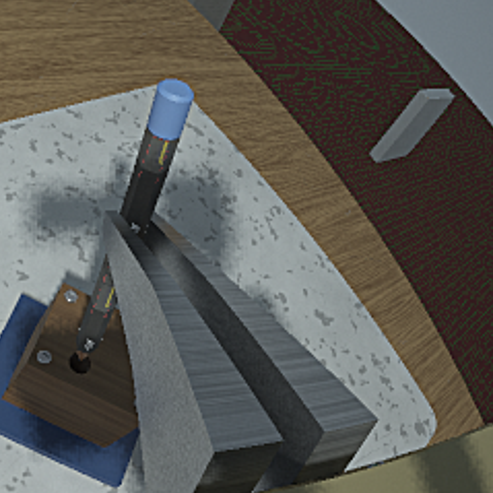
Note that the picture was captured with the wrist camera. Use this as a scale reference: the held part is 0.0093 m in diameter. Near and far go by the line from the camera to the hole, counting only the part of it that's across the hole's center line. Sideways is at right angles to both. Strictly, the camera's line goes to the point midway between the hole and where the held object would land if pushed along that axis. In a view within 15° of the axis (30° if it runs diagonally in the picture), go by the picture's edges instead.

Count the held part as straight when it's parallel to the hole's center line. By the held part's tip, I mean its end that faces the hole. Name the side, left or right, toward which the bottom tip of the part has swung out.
right

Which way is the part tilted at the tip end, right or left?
Right

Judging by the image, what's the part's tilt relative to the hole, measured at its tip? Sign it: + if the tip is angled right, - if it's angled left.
10°
